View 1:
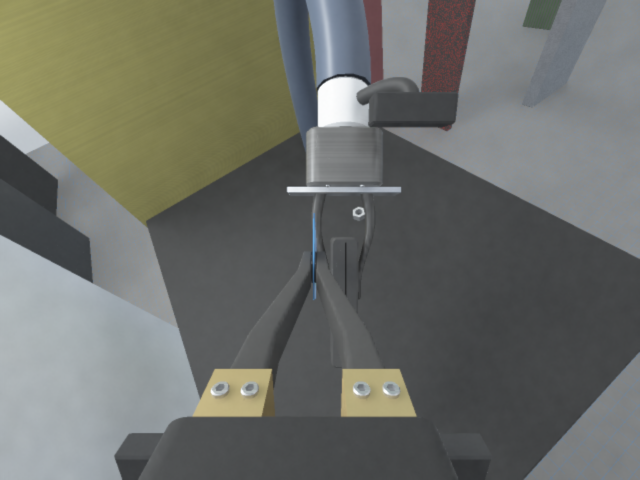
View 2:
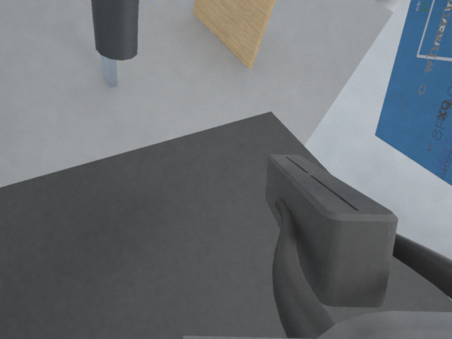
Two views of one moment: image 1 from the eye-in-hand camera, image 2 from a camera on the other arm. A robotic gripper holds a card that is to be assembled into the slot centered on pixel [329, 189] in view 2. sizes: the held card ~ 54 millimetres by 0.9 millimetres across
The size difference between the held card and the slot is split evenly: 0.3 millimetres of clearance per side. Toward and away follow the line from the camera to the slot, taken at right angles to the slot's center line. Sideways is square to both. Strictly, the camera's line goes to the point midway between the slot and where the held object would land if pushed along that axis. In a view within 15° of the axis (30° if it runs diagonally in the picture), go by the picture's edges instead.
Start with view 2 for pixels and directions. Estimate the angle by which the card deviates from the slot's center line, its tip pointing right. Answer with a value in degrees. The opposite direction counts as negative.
-6
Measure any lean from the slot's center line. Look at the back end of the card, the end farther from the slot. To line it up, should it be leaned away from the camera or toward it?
Away
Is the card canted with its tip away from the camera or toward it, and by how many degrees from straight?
Tip away from the camera, 12°
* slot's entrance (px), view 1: (345, 270)
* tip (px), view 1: (315, 268)
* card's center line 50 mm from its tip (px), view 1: (314, 261)
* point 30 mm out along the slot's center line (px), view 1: (349, 274)
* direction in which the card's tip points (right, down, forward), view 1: [0.00, 0.20, 0.98]
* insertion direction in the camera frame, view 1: [0.00, -0.03, 1.00]
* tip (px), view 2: (406, 155)
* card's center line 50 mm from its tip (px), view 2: (449, 24)
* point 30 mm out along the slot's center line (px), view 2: (336, 122)
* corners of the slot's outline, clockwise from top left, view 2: (309, 175), (312, 175), (358, 209), (354, 209)
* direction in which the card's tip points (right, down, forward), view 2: [-0.02, 0.90, 0.43]
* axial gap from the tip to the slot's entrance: 16.9 mm
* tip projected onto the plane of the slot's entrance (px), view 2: (400, 193)
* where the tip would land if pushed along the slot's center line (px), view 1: (316, 265)
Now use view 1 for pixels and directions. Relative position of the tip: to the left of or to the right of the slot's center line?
left
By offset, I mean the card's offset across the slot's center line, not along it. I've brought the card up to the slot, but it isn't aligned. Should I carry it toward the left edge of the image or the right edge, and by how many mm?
The right edge, 29.5 mm
